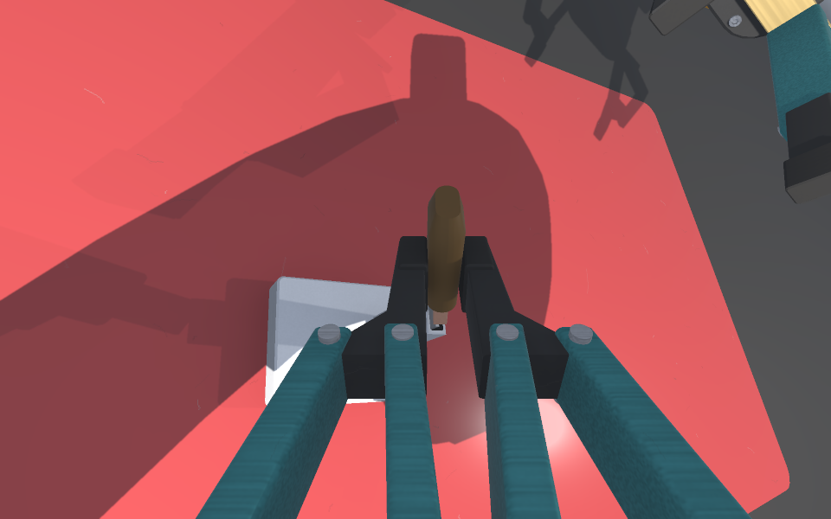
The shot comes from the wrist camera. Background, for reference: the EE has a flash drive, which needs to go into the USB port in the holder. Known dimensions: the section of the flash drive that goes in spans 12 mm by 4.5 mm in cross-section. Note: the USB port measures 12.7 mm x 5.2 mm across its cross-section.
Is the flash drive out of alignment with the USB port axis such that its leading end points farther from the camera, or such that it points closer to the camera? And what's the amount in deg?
20 degrees farther

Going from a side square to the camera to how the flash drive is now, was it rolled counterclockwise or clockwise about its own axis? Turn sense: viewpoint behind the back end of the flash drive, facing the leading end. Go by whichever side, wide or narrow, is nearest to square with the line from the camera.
counterclockwise

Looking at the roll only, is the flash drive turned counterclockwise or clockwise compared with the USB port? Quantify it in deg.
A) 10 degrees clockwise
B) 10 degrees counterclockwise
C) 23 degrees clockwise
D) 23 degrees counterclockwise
A

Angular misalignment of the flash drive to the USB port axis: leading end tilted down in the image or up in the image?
down
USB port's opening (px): (435, 312)
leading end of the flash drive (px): (439, 309)
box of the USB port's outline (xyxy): [427, 293, 443, 330]
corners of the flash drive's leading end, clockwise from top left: (432, 294), (445, 294), (446, 324), (433, 324)
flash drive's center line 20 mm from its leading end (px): (442, 273)
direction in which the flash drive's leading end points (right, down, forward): [0.00, 0.63, 0.77]
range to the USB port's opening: 15.2 cm
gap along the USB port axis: 2.5 mm
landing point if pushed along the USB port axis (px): (435, 311)
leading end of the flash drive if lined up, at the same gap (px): (439, 310)
